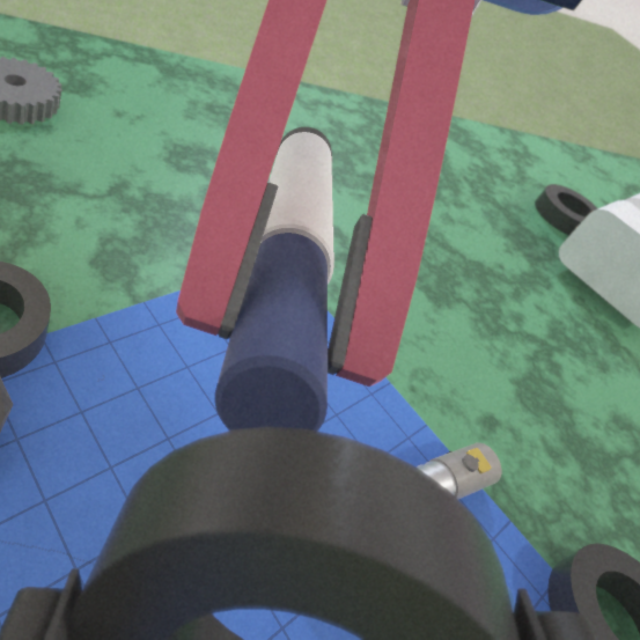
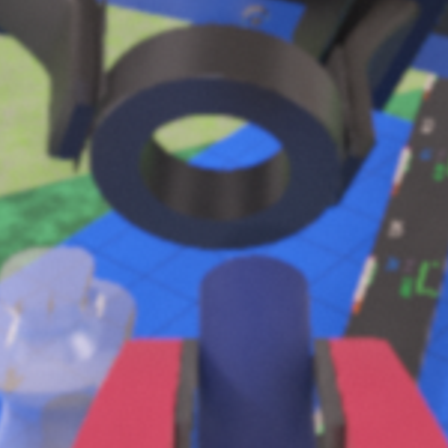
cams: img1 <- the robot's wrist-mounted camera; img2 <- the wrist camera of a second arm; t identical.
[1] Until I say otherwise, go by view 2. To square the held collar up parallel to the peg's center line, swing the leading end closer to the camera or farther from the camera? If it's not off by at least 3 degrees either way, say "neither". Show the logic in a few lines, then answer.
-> Leading end at (214, 170)
10 mm back along its center line: (218, 123)
If it were straight, that would be at (215, 122)
The difference has a component of 1.1 px farther from the camera
At about 4.53 px/mm, that's 1.1 / 4.53 = 0.2 mm
Its tail end leans asin(0.2 / 10) = 1° that way, so its leading end points closer to the camera
Final answer: neither
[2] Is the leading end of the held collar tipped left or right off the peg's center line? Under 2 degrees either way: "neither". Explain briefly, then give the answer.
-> Leading end at (214, 170)
10 mm back along its center line: (218, 123)
If it were straight, that would be at (215, 122)
The difference has a component of 3.8 px right
At about 6.49 px/mm, that's 3.8 / 6.49 = 0.6 mm
Its tail end leans asin(0.6 / 10) = 3° that way, so its leading end points left
Final answer: left
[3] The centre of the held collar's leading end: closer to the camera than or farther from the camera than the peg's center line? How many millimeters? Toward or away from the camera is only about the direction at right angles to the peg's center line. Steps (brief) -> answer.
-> View 2: leading end at (214, 170), peg at (254, 284)
View 1: leading end at (299, 582), peg at (269, 408)
Let g be the gap along the axis, d the offset away from view 2's camera, and s the offset to the right in view 2
s ≈ -5.6 mm
In view 2 it looks 17.0 mm out along the axis: 0.8 g - 0.6 d - 0.01 s = 17.0
In view 1 it looks 15.8 mm out along the axis: 0.63 g + 0.76 d - 0.15 s = 15.8
Solving: g = 22.2 mm, d = 1.3 mm
Final answer: farther, 1.3 mm
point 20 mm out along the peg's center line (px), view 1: (252, 536)
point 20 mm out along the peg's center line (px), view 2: (252, 175)
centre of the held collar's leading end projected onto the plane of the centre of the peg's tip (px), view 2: (213, 289)
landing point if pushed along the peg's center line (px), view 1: (307, 429)
